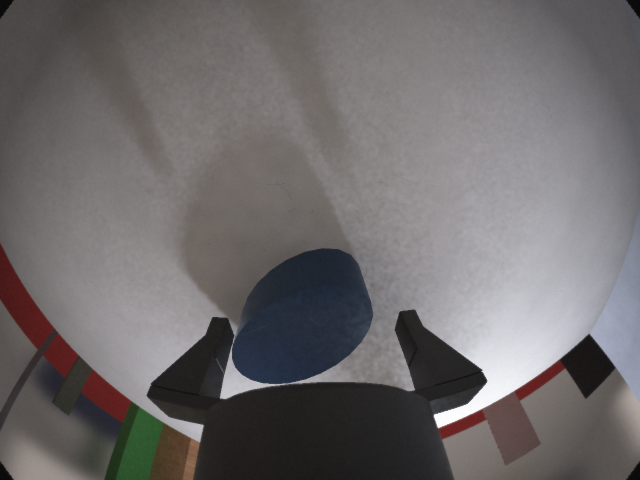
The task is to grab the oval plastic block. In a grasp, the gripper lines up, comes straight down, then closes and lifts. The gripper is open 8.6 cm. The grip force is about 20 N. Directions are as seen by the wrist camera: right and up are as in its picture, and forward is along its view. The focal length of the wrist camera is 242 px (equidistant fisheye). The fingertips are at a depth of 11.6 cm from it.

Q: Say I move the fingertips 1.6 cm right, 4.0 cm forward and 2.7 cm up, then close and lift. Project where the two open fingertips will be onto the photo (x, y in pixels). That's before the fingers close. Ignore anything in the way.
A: (273, 268) and (401, 263)

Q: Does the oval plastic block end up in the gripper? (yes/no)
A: no

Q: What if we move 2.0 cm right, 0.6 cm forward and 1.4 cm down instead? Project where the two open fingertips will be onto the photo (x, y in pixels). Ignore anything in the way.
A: (272, 350) and (423, 338)

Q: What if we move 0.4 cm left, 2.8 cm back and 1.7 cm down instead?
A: (208, 380) and (403, 376)

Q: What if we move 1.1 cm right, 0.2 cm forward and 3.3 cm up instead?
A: (250, 264) and (417, 257)

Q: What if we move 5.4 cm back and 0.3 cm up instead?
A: (177, 371) and (444, 362)
